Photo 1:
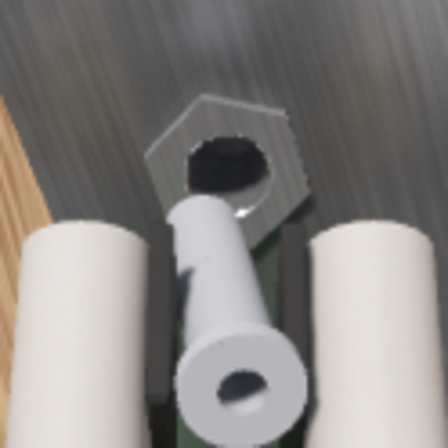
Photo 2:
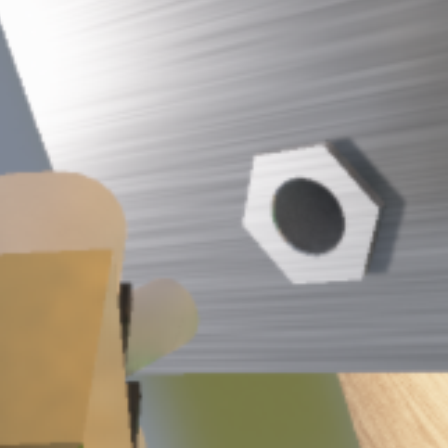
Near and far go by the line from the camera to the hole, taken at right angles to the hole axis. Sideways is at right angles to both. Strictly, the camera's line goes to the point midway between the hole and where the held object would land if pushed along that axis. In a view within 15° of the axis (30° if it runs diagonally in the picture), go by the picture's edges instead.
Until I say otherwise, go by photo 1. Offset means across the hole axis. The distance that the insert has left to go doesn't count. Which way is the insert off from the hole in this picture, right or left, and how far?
Left, 3 mm

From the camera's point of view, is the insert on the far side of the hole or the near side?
The near side

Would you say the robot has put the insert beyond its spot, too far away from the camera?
No

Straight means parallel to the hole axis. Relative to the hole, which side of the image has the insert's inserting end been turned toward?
Left

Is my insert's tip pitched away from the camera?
Yes.
